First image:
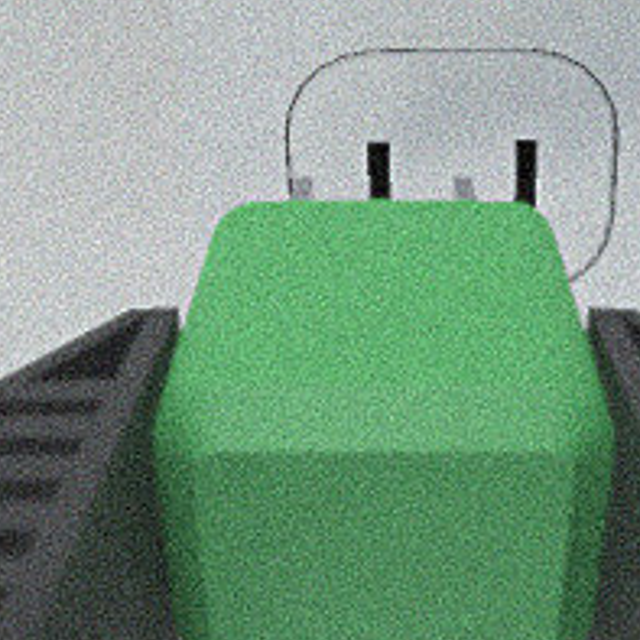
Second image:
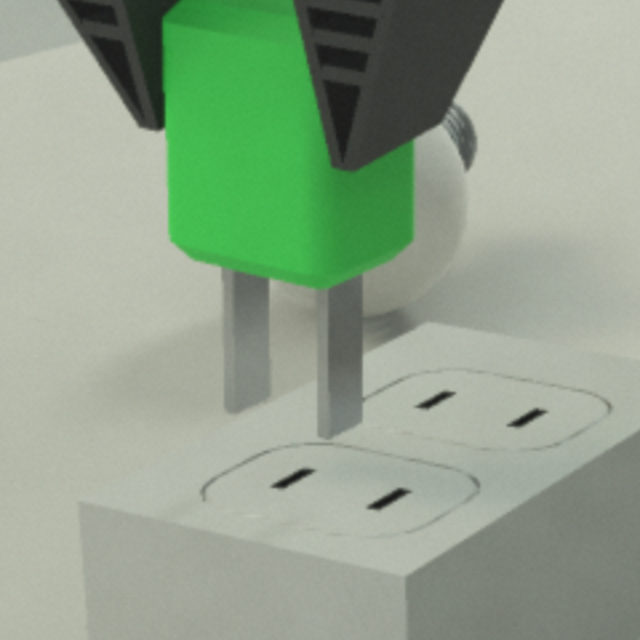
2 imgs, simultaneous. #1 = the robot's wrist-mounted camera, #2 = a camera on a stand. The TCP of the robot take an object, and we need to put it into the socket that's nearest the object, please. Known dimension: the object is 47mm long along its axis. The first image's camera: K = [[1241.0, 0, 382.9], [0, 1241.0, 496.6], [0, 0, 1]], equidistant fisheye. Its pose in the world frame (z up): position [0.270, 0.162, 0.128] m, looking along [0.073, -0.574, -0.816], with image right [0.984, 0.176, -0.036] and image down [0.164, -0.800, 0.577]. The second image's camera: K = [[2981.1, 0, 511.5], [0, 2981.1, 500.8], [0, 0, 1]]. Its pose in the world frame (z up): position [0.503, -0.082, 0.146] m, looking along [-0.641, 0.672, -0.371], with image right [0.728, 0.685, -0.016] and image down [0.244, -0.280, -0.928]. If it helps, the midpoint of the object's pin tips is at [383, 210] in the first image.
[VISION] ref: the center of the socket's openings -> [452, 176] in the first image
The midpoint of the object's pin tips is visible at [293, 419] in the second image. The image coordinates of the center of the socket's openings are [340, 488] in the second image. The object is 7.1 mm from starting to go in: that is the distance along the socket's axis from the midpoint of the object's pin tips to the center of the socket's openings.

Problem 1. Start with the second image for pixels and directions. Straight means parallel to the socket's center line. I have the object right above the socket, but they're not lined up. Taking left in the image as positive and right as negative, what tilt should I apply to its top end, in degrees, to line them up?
2°
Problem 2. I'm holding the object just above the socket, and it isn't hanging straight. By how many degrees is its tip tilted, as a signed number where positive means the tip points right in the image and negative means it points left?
-2°
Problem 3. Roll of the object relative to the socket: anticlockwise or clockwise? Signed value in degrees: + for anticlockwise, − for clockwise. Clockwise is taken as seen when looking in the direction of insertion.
-2
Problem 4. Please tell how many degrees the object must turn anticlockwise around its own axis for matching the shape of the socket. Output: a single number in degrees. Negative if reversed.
2
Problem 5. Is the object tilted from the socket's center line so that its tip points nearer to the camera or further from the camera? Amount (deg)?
Further, 1°
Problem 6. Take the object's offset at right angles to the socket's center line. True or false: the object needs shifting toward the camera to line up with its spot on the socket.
True
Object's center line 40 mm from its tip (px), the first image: [383, 487]
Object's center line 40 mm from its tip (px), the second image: [289, 61]
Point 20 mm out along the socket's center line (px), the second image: [333, 315]
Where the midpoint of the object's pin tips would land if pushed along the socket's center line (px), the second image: [296, 480]
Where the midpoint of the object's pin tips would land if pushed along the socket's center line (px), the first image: [386, 179]
